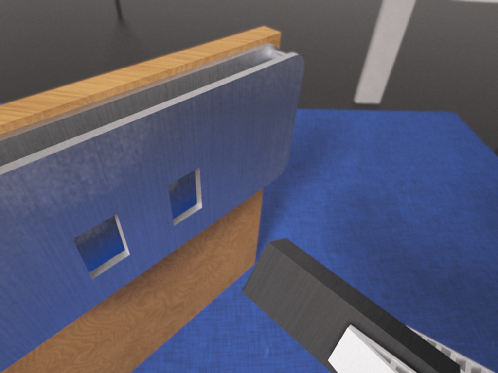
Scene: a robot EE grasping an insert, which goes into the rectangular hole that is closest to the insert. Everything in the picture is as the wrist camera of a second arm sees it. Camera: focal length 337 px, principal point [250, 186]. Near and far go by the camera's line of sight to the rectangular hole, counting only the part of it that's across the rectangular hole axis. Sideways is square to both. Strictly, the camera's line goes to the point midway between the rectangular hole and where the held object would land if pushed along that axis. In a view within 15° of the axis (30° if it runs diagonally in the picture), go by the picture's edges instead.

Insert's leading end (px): [263, 263]
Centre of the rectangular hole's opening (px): [186, 197]
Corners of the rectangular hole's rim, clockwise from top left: [167, 185], [199, 167], [201, 207], [174, 225]
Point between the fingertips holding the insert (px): [350, 331]
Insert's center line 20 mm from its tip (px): [306, 298]
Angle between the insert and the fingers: 2.4 degrees
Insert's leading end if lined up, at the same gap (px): [265, 261]
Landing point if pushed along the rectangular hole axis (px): [184, 199]

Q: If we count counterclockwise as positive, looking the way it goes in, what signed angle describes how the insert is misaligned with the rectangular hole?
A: -33.4°

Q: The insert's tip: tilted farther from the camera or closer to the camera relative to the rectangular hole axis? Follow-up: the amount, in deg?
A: 0.0 degrees

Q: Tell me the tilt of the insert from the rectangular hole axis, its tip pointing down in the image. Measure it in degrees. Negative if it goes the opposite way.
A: 0.0

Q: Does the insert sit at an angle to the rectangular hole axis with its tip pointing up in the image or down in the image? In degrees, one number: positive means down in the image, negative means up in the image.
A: 0.0

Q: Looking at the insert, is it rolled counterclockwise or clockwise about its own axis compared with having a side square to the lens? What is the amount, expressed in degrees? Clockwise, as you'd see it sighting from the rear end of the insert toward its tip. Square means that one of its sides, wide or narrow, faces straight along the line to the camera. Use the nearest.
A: 27.0 degrees counterclockwise
